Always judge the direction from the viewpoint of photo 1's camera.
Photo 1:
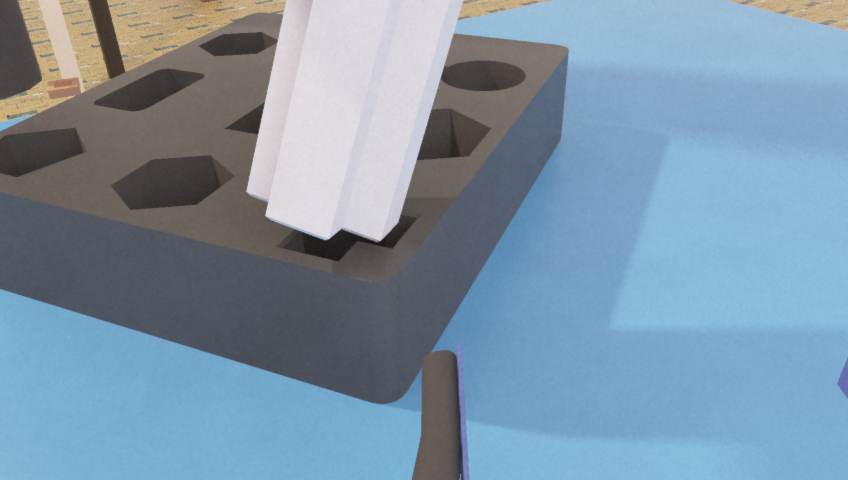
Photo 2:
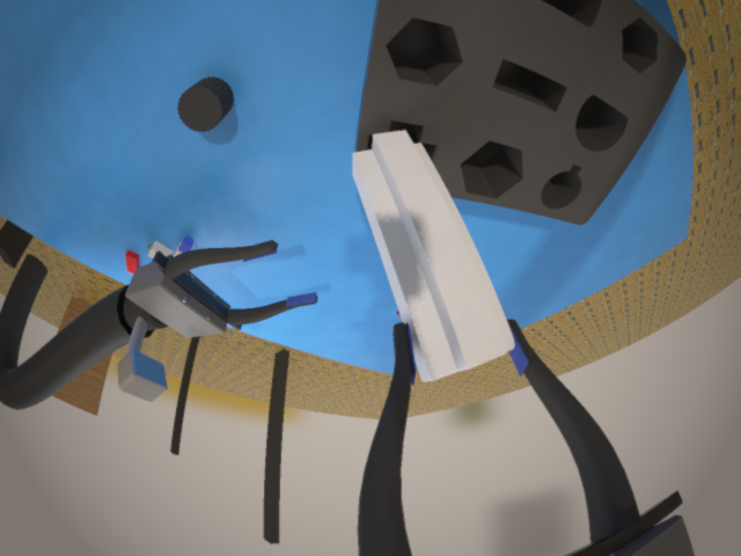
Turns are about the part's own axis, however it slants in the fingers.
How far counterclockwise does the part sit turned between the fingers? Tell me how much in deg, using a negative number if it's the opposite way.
-2

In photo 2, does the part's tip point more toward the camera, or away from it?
away
